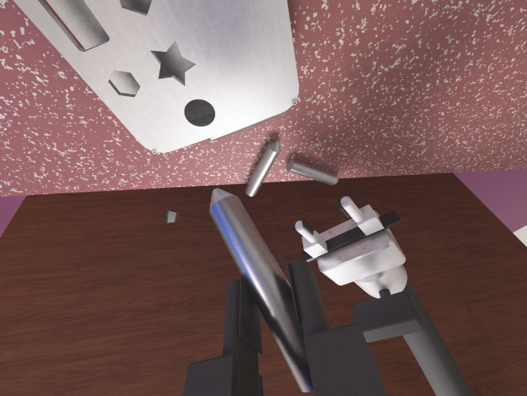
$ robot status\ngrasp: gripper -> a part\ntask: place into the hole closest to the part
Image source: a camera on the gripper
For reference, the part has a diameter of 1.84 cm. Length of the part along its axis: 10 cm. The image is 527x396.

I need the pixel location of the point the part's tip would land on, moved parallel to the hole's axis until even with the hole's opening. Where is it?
(211, 118)
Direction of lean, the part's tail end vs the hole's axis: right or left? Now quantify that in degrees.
right, 23°
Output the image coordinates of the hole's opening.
(200, 113)
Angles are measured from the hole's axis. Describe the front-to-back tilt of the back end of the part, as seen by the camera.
Leaning away from the camera
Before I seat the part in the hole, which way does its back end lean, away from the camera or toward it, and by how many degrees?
Away from the camera, by 10 degrees.
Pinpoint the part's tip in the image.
(215, 190)
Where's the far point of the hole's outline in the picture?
(200, 126)
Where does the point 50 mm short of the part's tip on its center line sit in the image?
(258, 268)
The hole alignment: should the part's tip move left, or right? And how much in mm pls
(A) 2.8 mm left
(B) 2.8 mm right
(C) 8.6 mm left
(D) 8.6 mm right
C
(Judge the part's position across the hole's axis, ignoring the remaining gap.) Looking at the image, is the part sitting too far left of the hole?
No
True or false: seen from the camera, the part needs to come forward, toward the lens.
True
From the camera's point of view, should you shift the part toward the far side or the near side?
The near side
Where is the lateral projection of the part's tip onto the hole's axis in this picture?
(200, 186)
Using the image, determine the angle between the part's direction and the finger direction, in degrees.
39°
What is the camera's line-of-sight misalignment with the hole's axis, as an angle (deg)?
31°
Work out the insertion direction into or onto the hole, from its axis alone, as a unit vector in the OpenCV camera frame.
[-0.16, -0.76, 0.63]
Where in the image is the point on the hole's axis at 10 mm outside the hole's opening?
(200, 120)
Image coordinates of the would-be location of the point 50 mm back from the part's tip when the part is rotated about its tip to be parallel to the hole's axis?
(220, 275)
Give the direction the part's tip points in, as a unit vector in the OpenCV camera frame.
[-0.50, -0.78, 0.37]
